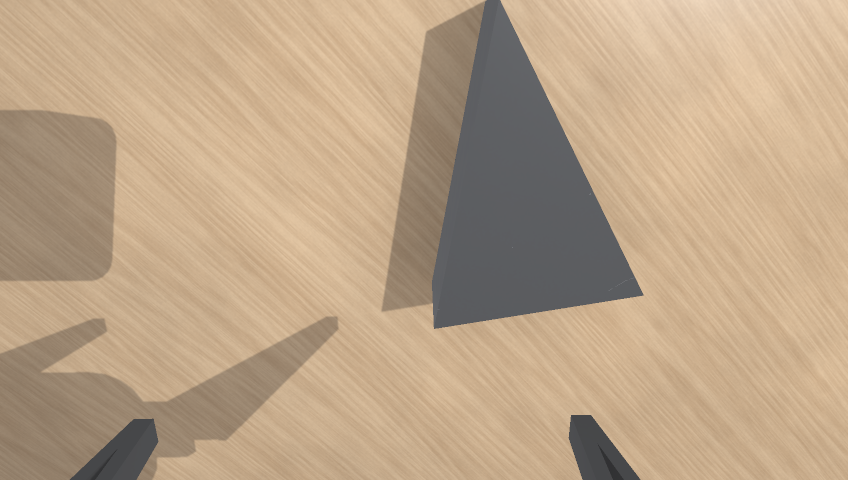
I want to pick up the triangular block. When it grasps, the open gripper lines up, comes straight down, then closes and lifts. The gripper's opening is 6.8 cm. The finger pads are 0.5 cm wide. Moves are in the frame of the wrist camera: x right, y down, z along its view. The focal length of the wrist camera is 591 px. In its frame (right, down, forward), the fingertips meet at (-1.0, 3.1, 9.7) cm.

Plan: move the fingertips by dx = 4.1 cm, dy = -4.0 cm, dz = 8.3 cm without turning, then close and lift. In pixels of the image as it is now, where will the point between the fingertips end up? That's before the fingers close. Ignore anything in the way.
(524, 210)

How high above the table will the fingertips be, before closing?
0.8 cm

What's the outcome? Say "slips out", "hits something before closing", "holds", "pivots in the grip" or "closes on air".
holds
